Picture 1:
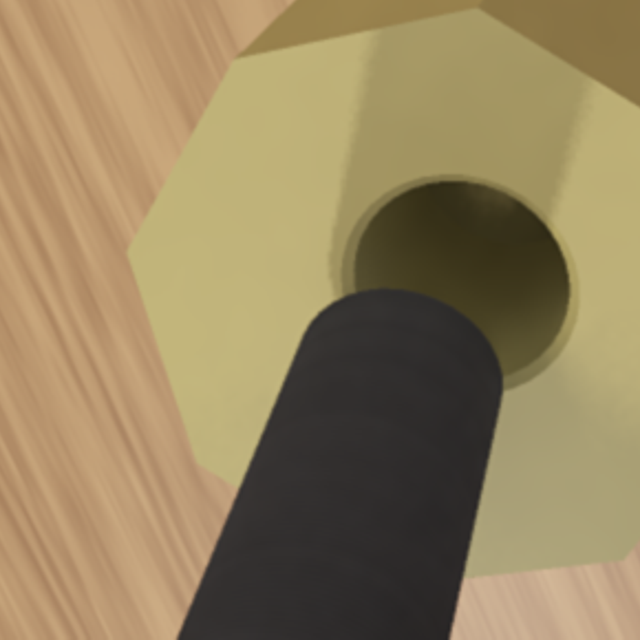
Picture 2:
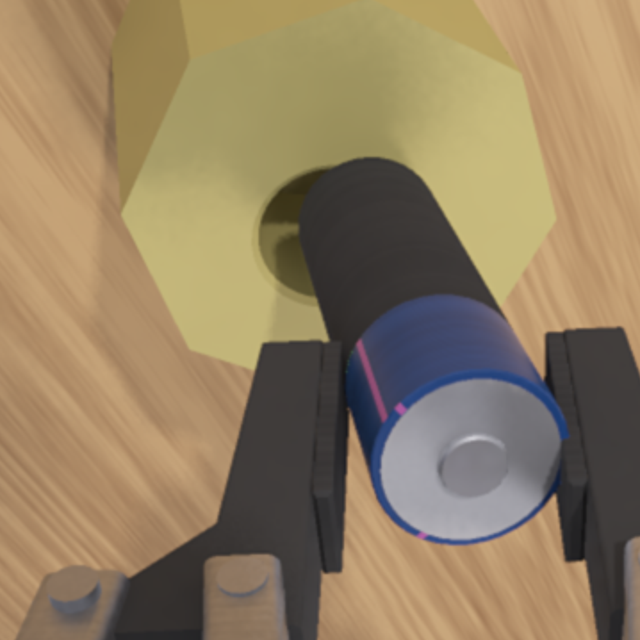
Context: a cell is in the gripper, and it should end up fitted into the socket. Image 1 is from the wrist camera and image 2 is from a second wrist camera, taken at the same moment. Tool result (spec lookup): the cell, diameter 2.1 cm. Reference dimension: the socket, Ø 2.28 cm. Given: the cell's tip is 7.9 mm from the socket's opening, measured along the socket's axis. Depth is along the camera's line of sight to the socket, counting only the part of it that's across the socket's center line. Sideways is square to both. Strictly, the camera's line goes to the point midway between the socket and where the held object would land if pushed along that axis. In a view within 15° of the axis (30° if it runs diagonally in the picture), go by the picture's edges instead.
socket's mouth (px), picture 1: (458, 287)
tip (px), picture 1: (400, 373)
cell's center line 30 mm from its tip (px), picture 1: (330, 594)
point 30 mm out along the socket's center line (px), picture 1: (397, 439)
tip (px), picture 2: (368, 225)
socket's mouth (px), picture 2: (332, 238)
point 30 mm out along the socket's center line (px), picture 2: (365, 346)
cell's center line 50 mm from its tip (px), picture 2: (434, 375)
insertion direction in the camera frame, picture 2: [-0.23, -0.62, 0.75]
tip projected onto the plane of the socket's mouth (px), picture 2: (360, 200)
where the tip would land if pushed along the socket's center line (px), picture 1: (415, 337)
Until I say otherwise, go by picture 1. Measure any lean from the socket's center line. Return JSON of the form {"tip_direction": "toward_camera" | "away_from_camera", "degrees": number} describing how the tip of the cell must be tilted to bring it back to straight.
{"tip_direction": "away_from_camera", "degrees": 8}
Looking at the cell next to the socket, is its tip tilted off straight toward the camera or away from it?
Its tip is tilted off toward the camera.
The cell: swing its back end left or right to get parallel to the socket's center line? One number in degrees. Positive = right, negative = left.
-4
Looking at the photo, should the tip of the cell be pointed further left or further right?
It should be pointed further right.
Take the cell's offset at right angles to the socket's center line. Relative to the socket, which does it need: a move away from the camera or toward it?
toward
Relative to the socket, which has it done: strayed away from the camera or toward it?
away
